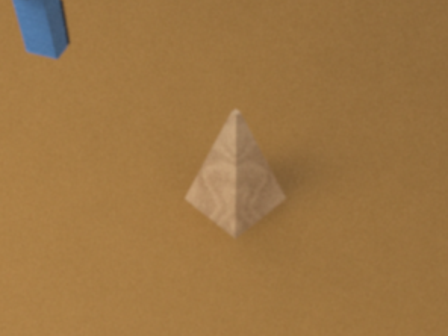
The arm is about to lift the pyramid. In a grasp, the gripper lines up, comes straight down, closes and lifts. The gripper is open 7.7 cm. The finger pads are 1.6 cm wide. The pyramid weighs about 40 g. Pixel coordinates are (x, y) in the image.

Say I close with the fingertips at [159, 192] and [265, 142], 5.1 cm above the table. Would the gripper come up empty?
No
